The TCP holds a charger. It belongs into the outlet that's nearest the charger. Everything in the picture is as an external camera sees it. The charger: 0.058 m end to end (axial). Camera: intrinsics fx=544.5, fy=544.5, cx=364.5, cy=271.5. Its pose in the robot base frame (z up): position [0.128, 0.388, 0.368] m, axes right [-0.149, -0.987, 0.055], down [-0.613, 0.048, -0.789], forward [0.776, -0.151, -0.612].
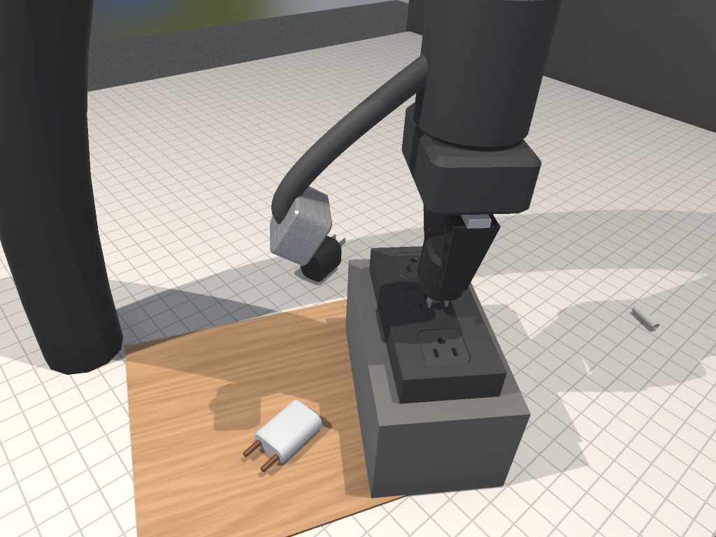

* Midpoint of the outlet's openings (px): (428, 302)
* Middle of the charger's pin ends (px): (435, 298)
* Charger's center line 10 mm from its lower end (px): (437, 289)
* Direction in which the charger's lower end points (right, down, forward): [-0.07, 0.66, 0.75]
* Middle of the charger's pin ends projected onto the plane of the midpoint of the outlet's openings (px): (434, 301)

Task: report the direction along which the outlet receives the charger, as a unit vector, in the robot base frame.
[0.00, 0.00, -1.00]

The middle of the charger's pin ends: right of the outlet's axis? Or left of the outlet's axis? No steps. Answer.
Right

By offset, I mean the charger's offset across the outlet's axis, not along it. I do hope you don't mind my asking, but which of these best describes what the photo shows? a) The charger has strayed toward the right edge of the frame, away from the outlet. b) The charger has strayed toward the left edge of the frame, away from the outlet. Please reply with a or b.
a

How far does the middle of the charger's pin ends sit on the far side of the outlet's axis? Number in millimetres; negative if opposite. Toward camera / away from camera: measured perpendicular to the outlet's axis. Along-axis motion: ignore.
1.4

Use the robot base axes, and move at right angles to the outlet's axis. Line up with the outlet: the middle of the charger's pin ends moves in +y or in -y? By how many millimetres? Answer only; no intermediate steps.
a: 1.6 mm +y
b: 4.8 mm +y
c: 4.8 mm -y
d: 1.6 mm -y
b

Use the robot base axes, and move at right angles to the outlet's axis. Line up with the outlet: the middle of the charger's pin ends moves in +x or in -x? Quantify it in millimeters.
0.3 mm +x

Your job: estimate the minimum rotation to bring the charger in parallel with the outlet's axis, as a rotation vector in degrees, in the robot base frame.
[1, 11, 0]

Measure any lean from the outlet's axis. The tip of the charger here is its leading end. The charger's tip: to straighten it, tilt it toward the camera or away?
Toward, by 10°.
